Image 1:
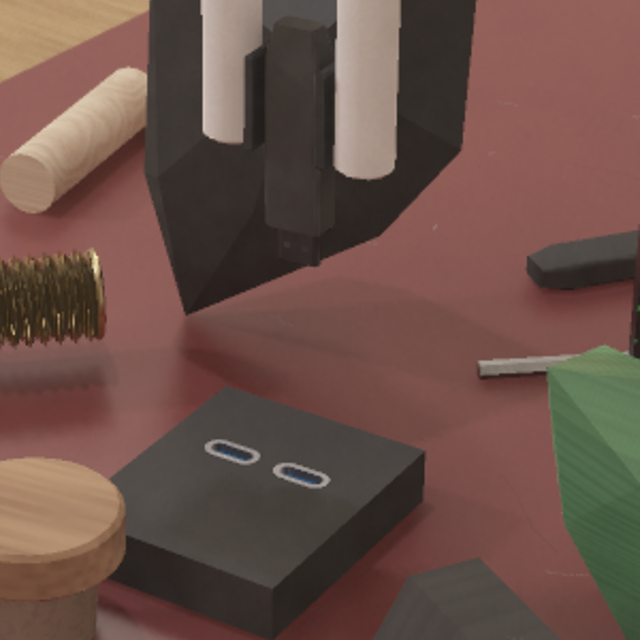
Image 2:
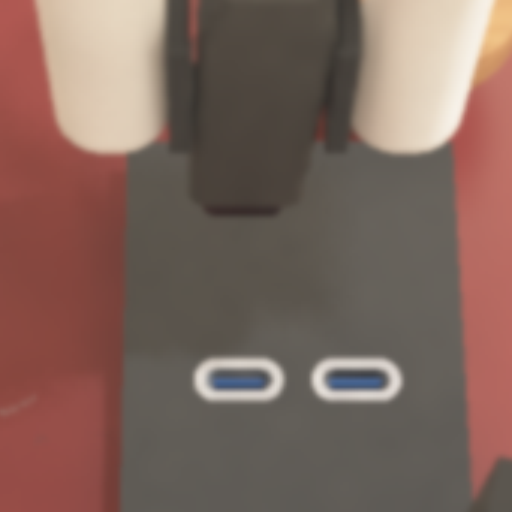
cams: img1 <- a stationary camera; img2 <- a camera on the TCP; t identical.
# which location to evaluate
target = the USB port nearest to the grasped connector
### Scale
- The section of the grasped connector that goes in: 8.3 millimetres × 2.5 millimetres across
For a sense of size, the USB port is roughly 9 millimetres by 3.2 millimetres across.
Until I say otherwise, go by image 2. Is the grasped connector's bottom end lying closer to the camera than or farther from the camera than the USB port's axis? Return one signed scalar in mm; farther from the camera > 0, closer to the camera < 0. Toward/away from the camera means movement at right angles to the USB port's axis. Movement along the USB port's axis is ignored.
+2

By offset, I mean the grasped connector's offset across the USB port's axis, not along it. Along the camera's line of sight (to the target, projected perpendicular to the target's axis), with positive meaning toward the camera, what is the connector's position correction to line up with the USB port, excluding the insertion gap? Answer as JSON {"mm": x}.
{"mm": 2}
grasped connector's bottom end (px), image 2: [241, 206]
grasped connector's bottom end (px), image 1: [299, 261]
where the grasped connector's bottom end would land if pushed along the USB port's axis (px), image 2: [235, 361]
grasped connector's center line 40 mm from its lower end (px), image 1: [299, 50]
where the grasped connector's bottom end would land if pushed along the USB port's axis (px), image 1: [296, 482]

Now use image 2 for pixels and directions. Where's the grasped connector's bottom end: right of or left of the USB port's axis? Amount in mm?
left, 1 mm

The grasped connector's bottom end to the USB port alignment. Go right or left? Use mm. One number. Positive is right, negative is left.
+1
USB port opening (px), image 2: [238, 379]
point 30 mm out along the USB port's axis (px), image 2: [242, 290]
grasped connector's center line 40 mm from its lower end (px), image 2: [268, 9]

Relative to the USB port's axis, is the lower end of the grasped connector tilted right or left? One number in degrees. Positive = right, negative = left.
-2

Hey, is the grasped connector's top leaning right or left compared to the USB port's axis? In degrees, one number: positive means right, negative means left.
+2
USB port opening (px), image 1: [301, 475]

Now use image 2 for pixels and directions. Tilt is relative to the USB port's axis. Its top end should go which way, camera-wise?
Away from the camera.

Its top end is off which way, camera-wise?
Toward the camera.
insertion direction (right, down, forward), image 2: [0.00, 0.35, 0.94]
